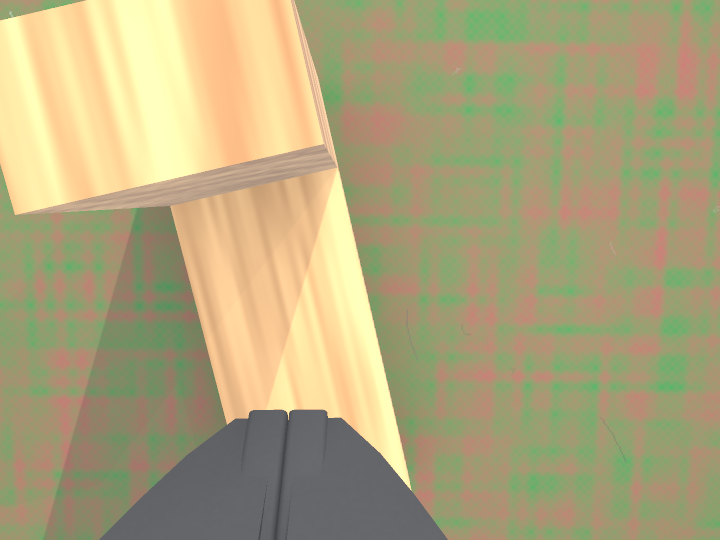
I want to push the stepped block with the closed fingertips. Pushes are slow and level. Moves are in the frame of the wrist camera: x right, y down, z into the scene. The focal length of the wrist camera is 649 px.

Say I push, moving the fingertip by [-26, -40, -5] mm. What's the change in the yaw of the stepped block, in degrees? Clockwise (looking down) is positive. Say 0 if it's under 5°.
13

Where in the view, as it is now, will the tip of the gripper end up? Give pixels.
[113, 184]

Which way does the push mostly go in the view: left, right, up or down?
up
